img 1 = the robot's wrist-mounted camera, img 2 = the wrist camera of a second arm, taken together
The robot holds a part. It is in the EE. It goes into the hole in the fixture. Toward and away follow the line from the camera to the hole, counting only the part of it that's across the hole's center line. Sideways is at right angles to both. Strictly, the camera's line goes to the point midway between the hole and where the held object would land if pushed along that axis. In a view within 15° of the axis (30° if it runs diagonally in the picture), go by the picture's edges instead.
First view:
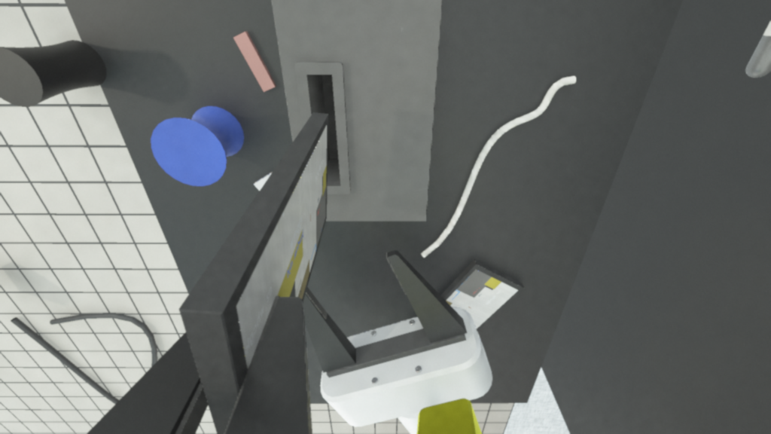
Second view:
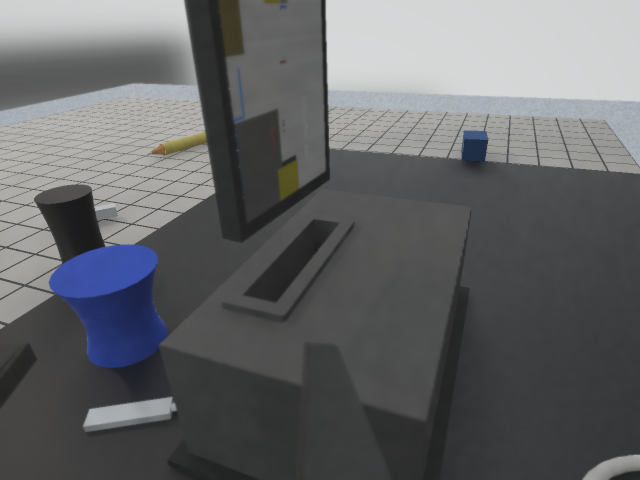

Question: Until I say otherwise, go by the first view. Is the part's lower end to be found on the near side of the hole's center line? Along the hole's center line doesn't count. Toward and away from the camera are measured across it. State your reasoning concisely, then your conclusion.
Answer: The first view: leading end at [320, 169], hole at [325, 135]
The second view: leading end at [283, 205], hole at [297, 253]
Let g be the gap along the axis, d the offset away from the first view's camera, and s the offset to the right in the first view
s ≈ 4.9 mm
In the first view it looks 16.5 mm out along the axis: 0.35 g + 0.93 d - 0.03 s = 16.5
In the second view it looks 17.2 mm out along the axis: 0.87 g - 0.3 d - 0.4 s = 17.2
Solving: g = 25.0 mm, d = 8.5 mm
Answer: No

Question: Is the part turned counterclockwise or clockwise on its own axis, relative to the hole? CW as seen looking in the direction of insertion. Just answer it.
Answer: Clockwise

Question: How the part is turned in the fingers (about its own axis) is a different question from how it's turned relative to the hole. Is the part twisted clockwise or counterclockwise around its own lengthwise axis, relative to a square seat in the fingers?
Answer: Clockwise

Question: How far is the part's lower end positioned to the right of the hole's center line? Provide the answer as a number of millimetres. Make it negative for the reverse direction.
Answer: 4.9
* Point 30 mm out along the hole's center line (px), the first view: [315, 155]
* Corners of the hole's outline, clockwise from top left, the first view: [306, 74], [332, 74], [340, 186], [319, 186]
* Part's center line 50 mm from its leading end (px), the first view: [299, 222]
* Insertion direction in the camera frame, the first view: [0.00, -0.53, 0.85]
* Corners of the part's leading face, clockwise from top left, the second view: [222, 239], [314, 177], [330, 180], [241, 243]
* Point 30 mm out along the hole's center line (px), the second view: [293, 182]
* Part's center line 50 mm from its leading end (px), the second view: [271, 48]
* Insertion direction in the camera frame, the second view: [0.03, 0.88, 0.48]
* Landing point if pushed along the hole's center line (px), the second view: [288, 266]
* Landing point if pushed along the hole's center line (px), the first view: [327, 151]
